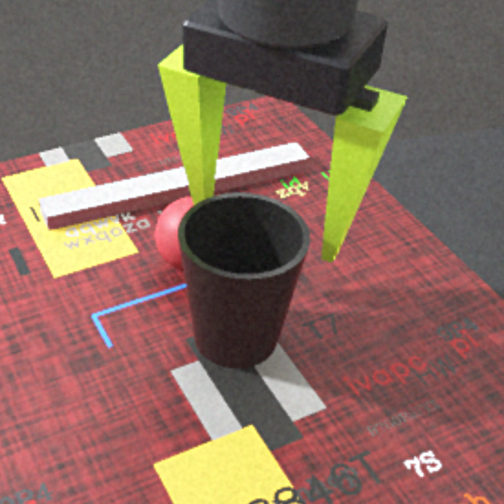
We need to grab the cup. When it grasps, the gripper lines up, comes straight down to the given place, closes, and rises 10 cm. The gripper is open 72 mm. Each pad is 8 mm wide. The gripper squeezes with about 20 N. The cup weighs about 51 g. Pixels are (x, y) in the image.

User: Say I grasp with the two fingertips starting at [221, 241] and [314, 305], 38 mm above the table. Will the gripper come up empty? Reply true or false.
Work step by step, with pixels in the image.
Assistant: Way in: clear.
The fingers overlap it by 42 mm from their tips.
Width at the pads: 63 mm
Once gripped, the pads press on it about 20° from head-on.
Weight: about 51 g
Center of mass: [239, 290], 22 mm horizontally from the middle of where it's gripped
The pads can hold that.
Answer: false
